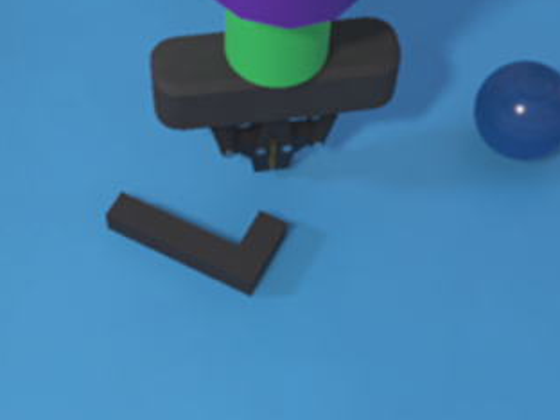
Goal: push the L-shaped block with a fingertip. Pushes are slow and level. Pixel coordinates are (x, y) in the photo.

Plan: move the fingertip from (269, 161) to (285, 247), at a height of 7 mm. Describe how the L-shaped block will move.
It slides, and turns clockwise by about 30° (seen from above).
